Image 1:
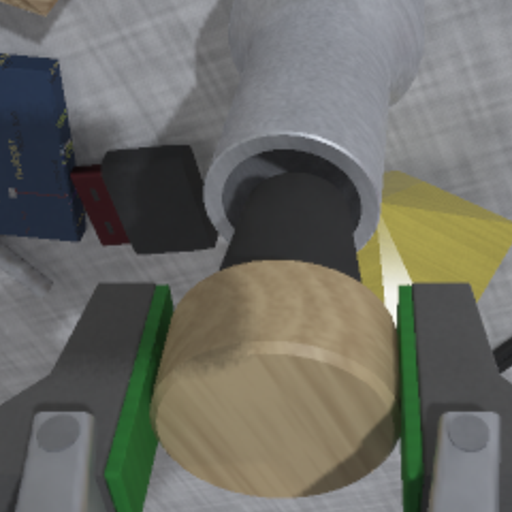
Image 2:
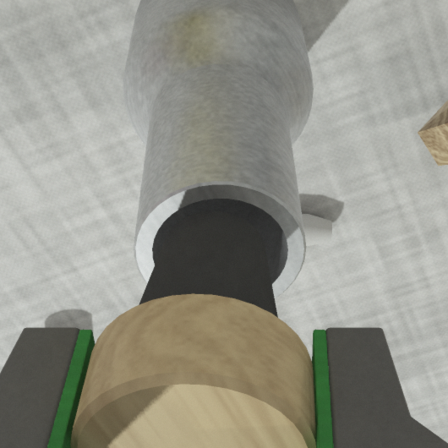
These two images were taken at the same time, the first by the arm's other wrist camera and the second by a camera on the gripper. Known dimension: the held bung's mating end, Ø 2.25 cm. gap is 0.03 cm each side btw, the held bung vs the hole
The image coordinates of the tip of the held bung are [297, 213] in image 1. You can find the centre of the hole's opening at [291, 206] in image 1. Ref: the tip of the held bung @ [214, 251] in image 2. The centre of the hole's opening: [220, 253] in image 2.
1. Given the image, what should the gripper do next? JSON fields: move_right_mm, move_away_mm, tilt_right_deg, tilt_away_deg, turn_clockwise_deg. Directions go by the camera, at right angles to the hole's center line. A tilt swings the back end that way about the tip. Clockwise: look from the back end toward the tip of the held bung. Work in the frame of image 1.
{"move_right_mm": -1.1, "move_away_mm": -0.8, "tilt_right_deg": -4, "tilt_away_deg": 1, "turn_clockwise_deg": 0}
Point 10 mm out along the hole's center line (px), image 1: [283, 247]
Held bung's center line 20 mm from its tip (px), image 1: [288, 302]
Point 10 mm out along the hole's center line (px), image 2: [220, 293]
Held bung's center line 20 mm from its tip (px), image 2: [206, 336]
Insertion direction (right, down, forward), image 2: [-0.06, -0.60, 0.80]
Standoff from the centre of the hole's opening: 0.7 mm
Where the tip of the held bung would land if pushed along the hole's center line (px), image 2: [214, 249]
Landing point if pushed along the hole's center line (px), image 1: [297, 211]
